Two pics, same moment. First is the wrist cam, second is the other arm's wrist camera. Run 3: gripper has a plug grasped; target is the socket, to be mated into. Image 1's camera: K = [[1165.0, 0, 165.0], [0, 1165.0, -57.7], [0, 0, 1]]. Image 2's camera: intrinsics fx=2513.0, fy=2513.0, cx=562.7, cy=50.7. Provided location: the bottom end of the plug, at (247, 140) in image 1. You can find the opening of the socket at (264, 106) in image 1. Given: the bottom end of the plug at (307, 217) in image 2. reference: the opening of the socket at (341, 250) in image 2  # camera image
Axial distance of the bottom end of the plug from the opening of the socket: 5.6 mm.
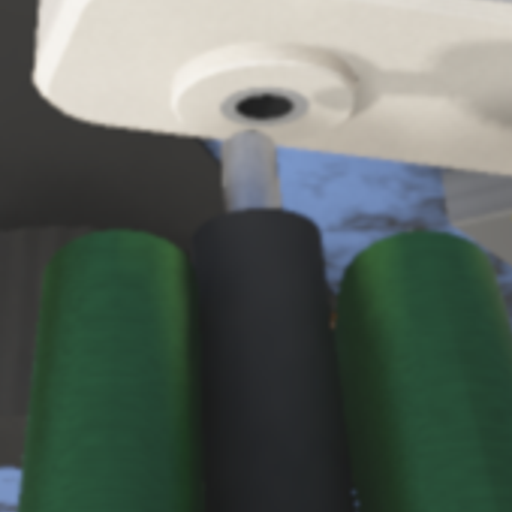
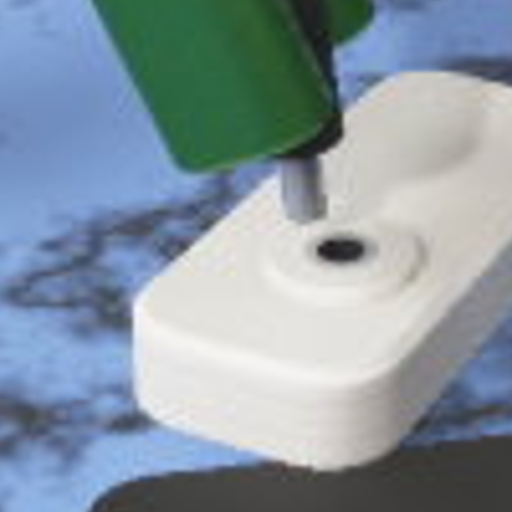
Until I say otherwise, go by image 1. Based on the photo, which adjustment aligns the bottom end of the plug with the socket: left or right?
Right
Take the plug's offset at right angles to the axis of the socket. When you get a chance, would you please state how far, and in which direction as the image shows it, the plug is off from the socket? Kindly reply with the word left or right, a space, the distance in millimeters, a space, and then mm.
left 1.9 mm
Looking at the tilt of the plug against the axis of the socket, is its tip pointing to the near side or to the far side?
Far side
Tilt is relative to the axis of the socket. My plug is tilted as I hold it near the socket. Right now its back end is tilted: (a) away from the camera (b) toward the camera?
b
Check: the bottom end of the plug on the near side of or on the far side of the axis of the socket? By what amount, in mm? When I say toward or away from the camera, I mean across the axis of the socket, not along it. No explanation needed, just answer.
Near side, 4.0 mm
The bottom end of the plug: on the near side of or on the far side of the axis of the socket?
Near side
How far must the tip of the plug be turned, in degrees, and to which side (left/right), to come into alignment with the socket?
2 degrees, right
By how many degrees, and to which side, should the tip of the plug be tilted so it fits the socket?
2° to the right
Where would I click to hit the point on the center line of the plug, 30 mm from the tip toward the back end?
(274, 448)
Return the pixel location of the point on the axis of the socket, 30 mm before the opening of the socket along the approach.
(280, 403)
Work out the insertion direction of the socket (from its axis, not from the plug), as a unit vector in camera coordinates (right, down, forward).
[0.00, -0.83, 0.56]
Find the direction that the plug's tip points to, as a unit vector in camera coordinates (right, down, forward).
[-0.03, -0.74, 0.67]
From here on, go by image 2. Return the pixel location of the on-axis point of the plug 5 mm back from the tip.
(302, 182)
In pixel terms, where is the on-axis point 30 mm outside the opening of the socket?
(341, 38)
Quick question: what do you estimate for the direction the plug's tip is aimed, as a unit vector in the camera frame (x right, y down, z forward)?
[0.10, 0.91, 0.41]
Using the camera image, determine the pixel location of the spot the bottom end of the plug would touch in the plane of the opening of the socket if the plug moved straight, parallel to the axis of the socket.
(308, 256)
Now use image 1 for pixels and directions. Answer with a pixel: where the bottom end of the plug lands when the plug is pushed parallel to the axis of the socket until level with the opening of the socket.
(245, 90)
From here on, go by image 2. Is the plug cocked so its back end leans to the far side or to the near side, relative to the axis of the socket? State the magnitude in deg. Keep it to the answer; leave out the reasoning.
Far side, 3°
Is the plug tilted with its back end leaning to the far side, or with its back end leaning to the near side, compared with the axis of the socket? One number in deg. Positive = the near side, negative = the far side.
-3
